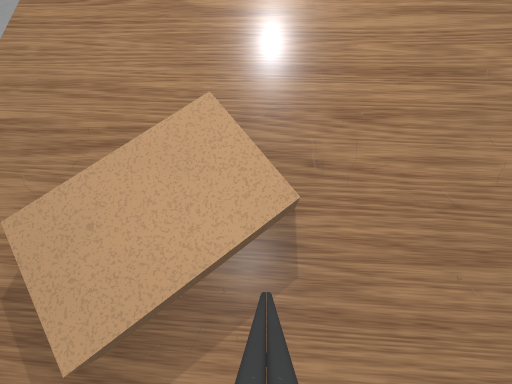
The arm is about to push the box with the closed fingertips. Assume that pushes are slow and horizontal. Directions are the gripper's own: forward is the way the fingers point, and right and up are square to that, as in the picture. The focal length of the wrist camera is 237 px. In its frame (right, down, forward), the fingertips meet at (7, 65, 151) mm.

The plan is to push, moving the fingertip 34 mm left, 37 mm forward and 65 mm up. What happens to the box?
It slides, and turns counterclockwise by about 25° (seen from above).
